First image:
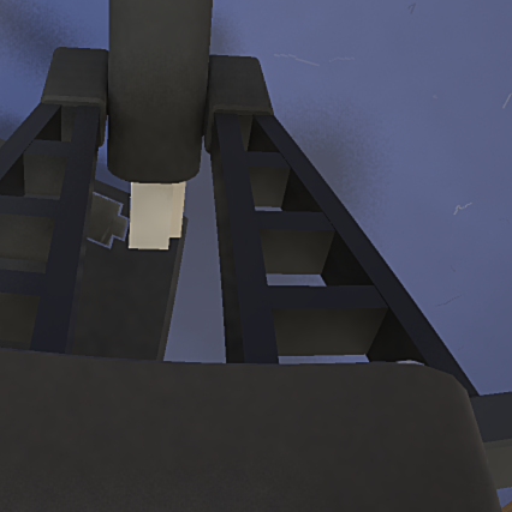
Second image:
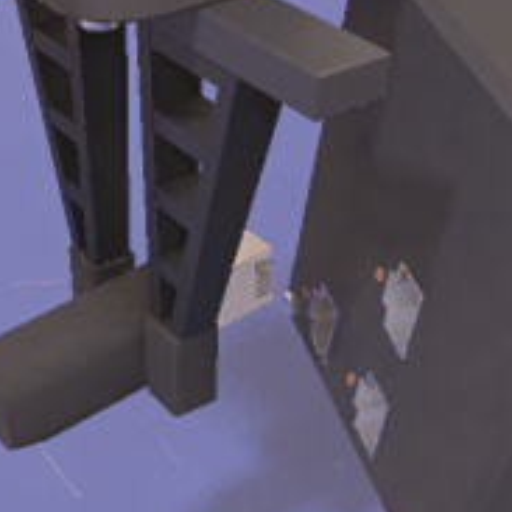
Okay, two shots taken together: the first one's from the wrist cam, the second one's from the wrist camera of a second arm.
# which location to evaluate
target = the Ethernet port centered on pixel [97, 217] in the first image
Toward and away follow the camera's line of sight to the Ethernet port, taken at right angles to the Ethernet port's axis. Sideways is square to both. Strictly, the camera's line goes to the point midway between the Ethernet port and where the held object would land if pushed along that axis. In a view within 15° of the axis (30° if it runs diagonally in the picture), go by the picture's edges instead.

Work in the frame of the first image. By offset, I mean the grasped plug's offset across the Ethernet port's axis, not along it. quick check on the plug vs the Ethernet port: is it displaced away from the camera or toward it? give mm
toward the camera, 7.5 mm
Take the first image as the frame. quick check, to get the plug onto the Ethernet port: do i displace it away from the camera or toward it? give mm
away from the camera, 7.5 mm
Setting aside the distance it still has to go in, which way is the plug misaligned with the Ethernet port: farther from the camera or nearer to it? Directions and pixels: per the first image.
Nearer
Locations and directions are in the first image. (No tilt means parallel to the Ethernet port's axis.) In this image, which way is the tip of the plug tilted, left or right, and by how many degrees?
Right, 22 degrees
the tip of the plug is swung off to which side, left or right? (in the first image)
right
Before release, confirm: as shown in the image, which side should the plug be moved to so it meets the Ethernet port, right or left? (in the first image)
Left
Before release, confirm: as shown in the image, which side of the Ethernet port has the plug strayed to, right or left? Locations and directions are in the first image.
Right
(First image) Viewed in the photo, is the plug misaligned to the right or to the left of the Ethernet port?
Right
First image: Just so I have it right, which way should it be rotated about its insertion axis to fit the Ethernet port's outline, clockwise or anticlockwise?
Clockwise
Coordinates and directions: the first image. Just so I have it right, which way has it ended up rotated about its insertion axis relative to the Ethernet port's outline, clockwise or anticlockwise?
Anticlockwise
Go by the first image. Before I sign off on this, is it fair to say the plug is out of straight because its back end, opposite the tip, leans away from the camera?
Yes
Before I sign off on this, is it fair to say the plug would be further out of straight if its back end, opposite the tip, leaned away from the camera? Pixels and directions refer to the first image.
Yes
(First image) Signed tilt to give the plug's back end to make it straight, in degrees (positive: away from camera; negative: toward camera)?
-3°
